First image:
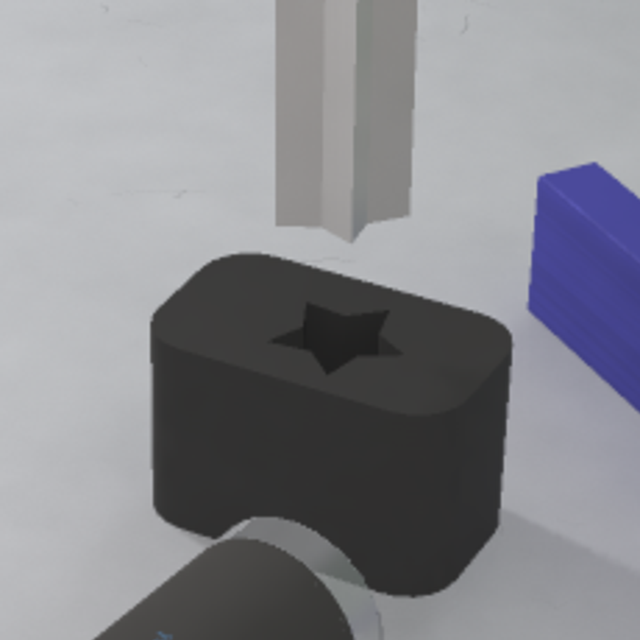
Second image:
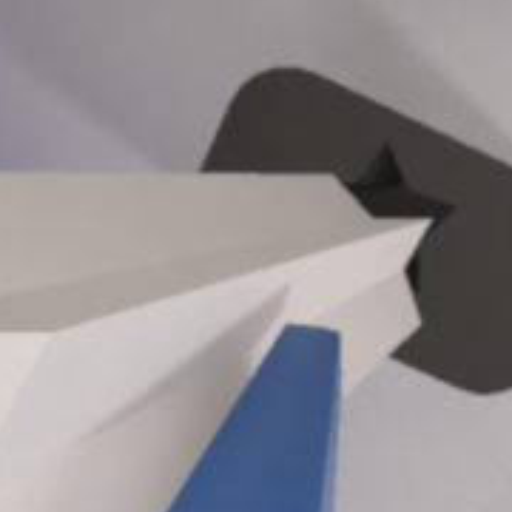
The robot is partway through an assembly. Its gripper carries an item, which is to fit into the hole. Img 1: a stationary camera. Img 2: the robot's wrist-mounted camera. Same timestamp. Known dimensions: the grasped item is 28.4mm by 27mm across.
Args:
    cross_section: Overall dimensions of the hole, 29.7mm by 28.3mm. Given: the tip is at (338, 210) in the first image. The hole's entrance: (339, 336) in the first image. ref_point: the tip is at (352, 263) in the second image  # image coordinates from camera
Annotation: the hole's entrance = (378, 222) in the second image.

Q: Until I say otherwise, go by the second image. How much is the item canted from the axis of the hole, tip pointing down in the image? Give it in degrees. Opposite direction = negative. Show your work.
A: Tip at (352, 263)
50 mm back along its center line: (259, 300)
If it were straight, that would be at (253, 286)
The difference has a component of 13.6 px down in the image
At about 8.54 px/mm, that's 13.6 / 8.54 = 1.6 mm
Its tail end leans asin(1.6 / 50) = 2° that way, so its tip points up in the image
So: -2
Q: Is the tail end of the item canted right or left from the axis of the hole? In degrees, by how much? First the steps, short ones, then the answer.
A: Tip at (352, 263)
50 mm back along its center line: (259, 300)
If it were straight, that would be at (253, 286)
The difference has a component of 5.5 px right
At about 8.71 px/mm, that's 5.5 / 8.71 = 0.6 mm
Its tail end leans asin(0.6 / 50) = 1° that way, so its tip points left
So: 1° right
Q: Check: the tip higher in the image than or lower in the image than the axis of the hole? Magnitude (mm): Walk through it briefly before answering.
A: Tip at (352, 263), hole at (378, 222)
Gap along the axis ≈ 26.4 mm
Pushed straight in, it lands at (384, 256)
Its miss has a component of 34.0 px down in the image
Scale that way ≈ 5.21 px/mm
Offset = 34.0 / 5.21 = 6.5 mm
So: 6.5 mm lower
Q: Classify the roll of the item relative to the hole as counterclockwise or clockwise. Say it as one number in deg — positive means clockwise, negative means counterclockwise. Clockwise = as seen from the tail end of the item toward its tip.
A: -19
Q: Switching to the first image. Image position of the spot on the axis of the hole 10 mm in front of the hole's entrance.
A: (340, 295)
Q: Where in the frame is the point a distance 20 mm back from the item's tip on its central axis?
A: (340, 122)
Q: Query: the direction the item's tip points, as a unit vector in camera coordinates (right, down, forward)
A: [0.02, 0.79, 0.61]
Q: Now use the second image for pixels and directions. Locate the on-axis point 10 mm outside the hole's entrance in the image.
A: (367, 222)
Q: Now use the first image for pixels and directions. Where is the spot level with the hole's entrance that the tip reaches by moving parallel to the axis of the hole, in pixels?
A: (335, 320)
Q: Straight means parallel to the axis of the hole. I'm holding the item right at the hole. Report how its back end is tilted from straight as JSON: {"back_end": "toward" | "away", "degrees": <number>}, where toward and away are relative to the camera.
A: {"back_end": "away", "degrees": 2}
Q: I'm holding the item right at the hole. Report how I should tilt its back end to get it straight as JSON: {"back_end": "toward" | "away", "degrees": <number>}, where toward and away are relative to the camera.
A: {"back_end": "toward", "degrees": 2}
